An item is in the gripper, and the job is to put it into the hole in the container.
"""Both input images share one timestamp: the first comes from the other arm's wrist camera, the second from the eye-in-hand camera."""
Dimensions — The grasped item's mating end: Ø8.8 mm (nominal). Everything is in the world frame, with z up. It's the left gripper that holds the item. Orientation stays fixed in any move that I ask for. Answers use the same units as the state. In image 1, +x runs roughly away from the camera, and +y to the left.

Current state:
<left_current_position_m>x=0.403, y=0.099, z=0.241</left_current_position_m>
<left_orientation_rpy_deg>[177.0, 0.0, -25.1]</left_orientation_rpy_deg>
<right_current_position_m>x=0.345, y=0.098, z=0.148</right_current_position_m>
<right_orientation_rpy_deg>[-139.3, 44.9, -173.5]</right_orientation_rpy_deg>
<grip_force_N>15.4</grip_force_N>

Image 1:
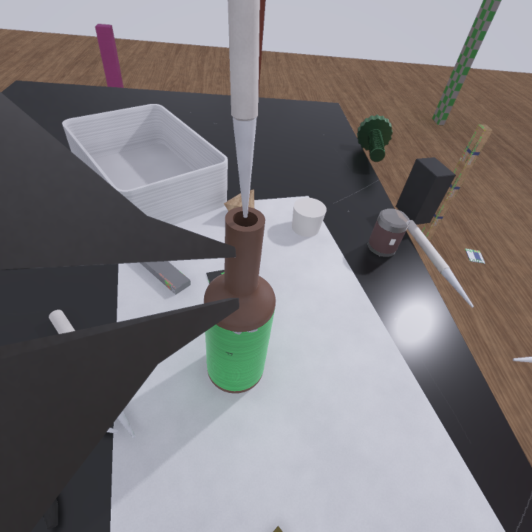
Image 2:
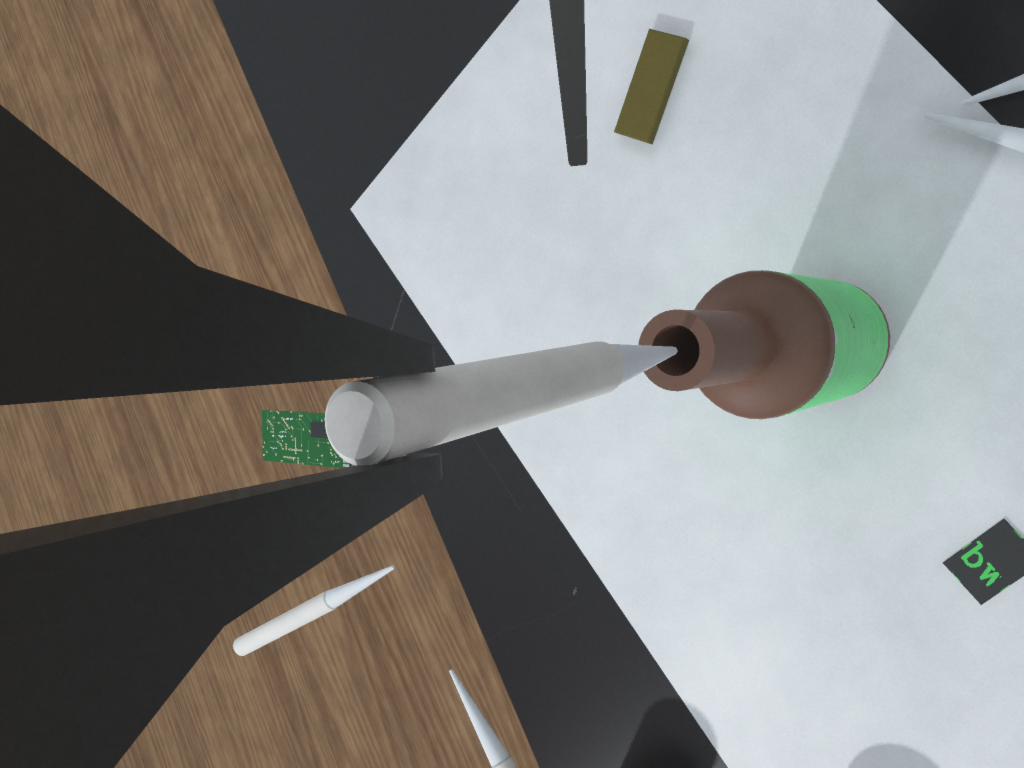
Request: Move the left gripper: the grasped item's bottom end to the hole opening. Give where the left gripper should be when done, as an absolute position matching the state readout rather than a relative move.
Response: x=0.403, y=0.099, z=0.240
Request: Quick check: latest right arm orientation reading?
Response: [-139.3, 44.9, -173.5]
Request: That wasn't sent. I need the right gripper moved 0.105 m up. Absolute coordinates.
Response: x=0.345, y=0.098, z=0.253
